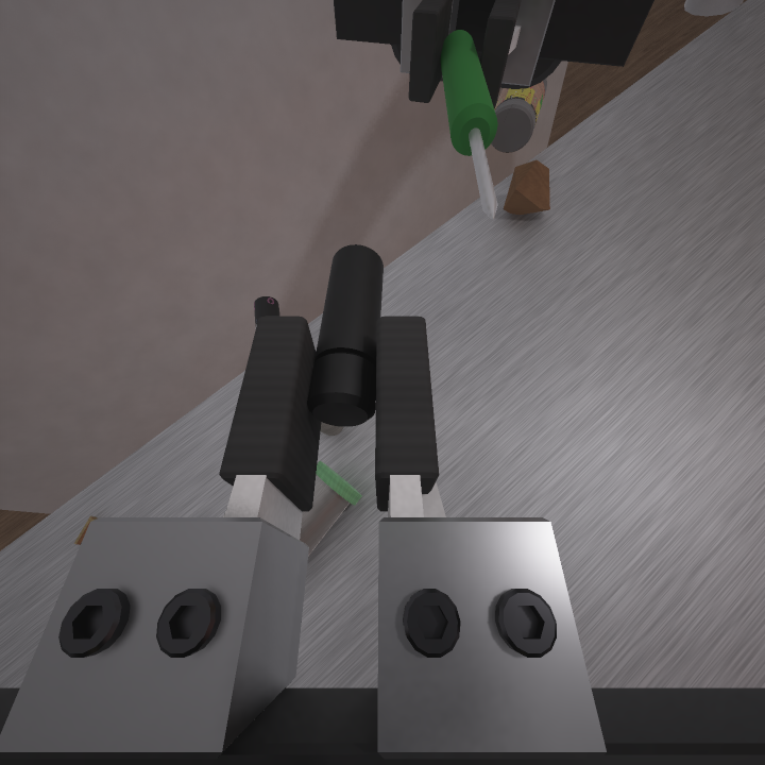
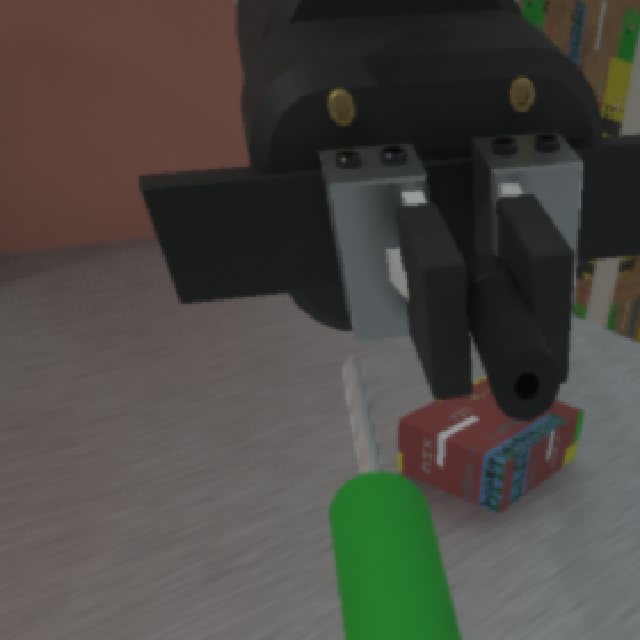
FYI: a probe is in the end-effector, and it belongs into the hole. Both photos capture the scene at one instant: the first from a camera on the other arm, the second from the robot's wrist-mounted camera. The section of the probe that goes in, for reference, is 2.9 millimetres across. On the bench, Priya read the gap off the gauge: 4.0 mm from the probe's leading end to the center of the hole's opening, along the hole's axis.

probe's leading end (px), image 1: (492, 219)
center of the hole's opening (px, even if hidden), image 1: (357, 267)
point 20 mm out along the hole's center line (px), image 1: (364, 209)
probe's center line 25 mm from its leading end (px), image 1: (478, 153)
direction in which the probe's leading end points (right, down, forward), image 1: [-0.04, 0.85, -0.52]
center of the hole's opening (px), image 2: (527, 386)
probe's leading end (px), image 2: (350, 356)
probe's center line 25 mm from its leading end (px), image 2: (370, 462)
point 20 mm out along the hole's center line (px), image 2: (558, 461)
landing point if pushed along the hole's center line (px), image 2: (347, 342)
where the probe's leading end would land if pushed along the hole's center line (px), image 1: (495, 232)
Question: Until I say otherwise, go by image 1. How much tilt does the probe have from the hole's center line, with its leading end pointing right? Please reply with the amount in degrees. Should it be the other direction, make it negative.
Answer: 0.0
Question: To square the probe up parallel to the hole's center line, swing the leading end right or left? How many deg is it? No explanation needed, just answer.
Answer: 0.0 degrees
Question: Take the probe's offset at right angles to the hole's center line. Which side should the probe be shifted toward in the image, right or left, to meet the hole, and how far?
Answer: Left, 26.5 mm
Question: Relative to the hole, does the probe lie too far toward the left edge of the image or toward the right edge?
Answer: It lies too far toward the right edge.
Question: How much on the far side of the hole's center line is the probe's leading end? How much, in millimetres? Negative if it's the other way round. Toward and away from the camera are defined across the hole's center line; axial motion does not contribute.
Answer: -5.1
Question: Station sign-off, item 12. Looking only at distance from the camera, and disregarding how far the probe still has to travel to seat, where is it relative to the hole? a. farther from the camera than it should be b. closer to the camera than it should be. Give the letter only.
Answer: b
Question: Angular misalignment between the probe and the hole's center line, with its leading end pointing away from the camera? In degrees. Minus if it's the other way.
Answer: 0.0
